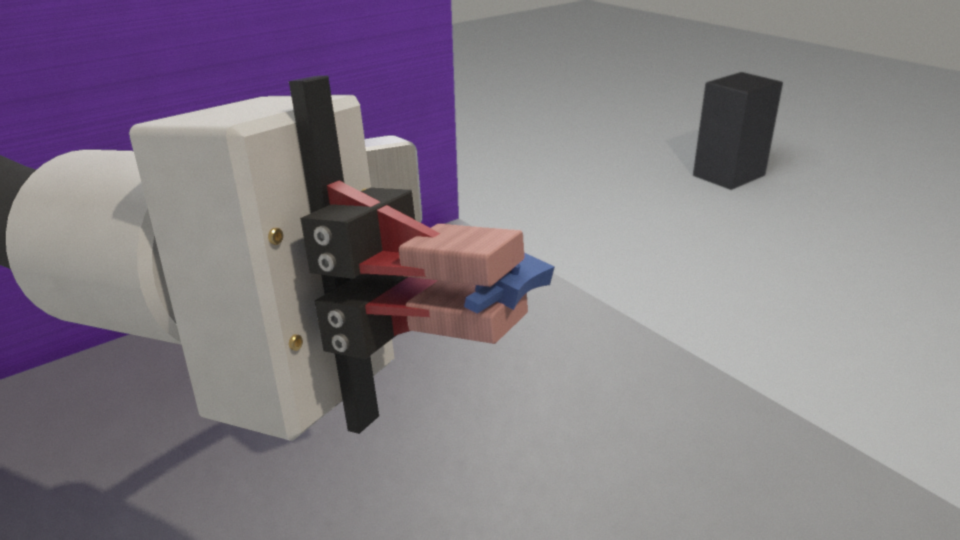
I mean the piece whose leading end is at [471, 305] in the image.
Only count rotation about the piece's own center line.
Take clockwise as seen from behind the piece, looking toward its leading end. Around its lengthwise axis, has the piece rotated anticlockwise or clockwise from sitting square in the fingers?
Anticlockwise
